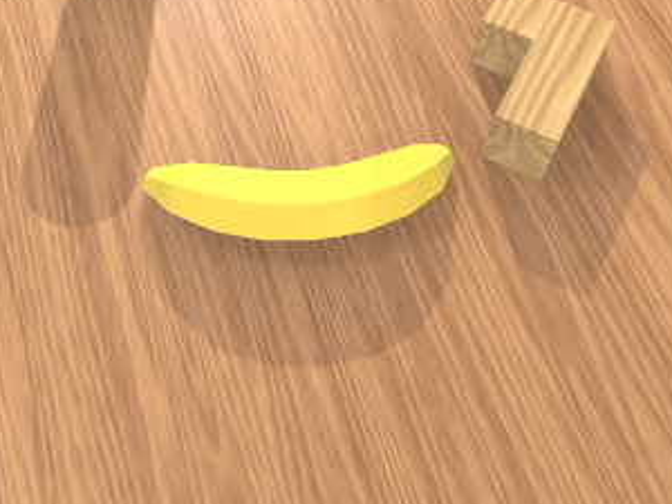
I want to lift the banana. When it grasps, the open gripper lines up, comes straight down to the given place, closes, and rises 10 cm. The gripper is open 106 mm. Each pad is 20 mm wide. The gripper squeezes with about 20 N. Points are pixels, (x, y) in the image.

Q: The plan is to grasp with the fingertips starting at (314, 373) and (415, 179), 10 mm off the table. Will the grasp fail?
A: Yes.
